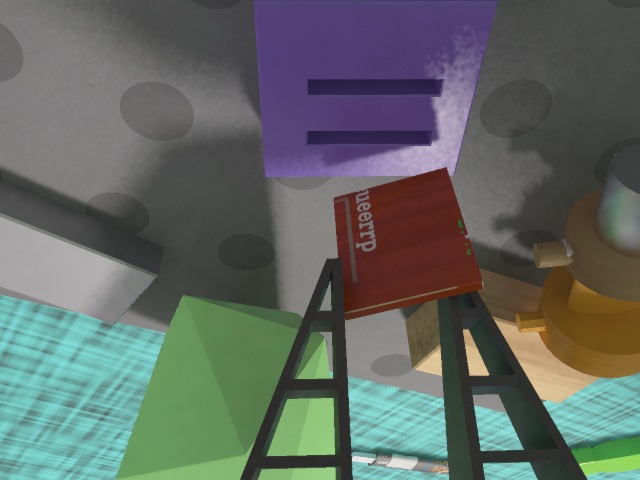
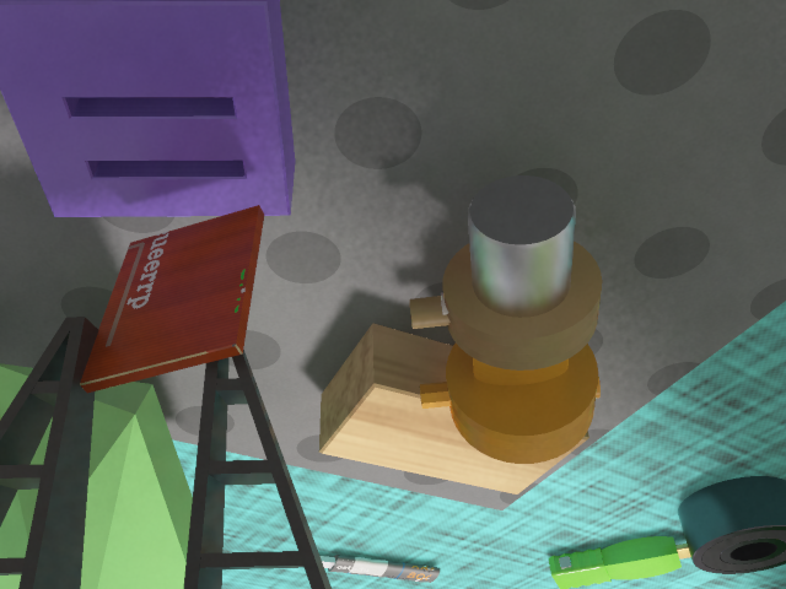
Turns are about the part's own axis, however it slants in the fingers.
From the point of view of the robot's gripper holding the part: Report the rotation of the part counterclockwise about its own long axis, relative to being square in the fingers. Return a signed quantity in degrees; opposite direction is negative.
+18.8

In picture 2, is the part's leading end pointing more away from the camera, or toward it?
Away

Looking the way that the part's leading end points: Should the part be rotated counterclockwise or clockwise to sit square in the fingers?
Clockwise

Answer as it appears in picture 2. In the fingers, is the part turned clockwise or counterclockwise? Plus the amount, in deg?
Counterclockwise, 18.8°
